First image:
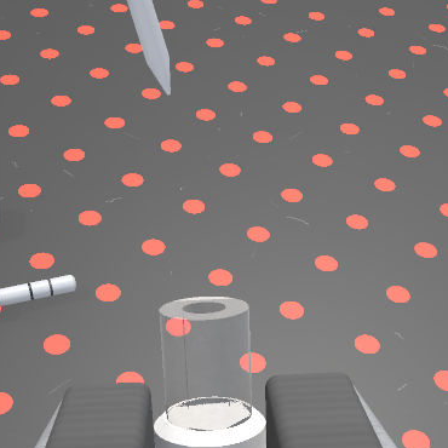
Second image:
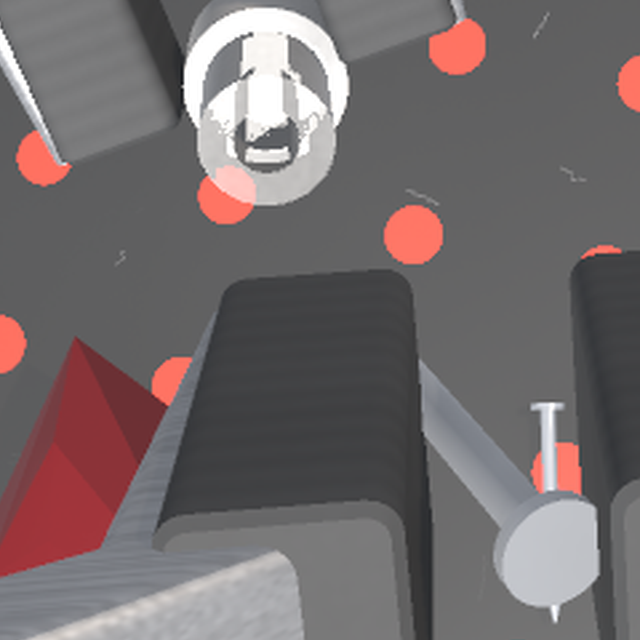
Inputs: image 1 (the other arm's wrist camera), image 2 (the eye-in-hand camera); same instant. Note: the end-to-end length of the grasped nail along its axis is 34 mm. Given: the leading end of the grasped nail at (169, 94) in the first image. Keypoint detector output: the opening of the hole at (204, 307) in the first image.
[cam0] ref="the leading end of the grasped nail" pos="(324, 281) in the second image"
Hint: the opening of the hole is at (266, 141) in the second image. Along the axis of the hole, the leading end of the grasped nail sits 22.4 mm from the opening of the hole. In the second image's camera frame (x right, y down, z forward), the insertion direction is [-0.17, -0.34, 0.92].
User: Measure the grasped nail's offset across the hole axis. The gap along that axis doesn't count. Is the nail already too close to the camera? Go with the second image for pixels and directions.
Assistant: No
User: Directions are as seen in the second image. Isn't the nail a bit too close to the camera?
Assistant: No
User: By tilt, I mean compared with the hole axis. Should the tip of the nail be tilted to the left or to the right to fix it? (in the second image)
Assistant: The tip should be tilted to the right.
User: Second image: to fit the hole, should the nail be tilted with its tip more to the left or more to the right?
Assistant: right
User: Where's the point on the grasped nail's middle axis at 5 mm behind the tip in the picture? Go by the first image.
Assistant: (153, 46)
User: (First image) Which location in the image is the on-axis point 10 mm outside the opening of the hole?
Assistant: (199, 216)
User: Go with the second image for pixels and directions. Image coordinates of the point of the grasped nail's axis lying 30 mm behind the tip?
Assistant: (520, 511)
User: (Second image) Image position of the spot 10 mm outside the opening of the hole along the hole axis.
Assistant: (267, 189)
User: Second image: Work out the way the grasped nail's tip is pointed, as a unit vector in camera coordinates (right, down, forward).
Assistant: [-0.43, -0.31, 0.85]
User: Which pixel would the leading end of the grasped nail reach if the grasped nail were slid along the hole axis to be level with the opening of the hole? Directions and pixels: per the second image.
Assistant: (314, 161)
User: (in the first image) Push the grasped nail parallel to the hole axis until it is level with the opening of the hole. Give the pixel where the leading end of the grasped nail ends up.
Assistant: (180, 302)
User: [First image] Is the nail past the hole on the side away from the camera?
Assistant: Yes
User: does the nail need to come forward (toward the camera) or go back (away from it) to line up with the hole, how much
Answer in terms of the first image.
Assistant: forward, 3 mm
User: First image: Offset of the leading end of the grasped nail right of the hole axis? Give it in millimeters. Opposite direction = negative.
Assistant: -3
